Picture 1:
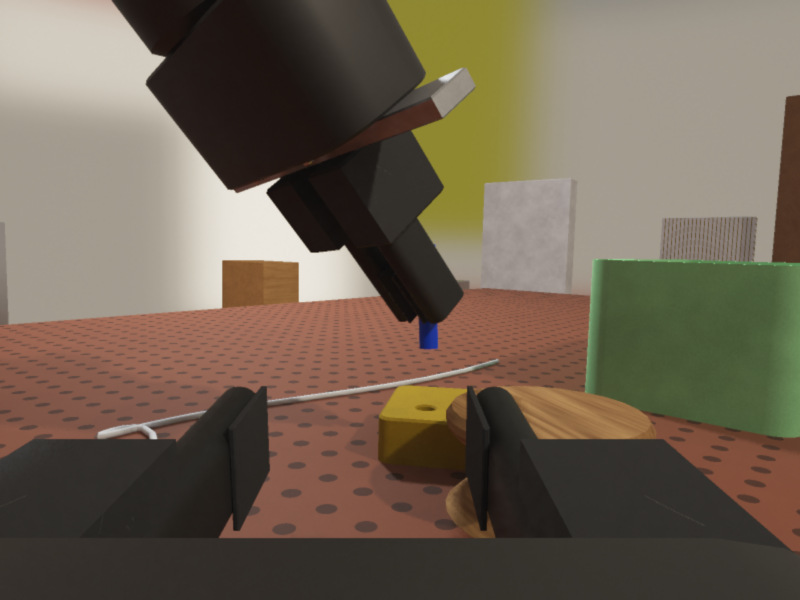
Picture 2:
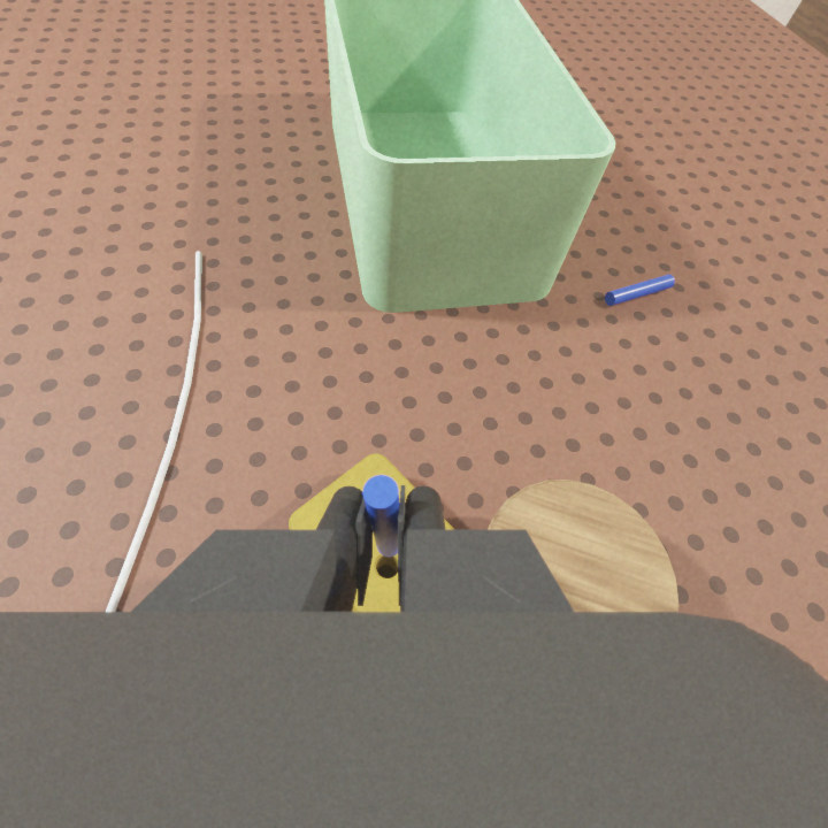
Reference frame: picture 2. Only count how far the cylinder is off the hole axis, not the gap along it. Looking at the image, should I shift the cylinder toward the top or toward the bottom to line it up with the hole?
Shift it toward the bottom of the image.
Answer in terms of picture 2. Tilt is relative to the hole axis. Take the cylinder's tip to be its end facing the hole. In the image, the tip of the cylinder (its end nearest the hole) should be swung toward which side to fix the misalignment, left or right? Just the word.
left
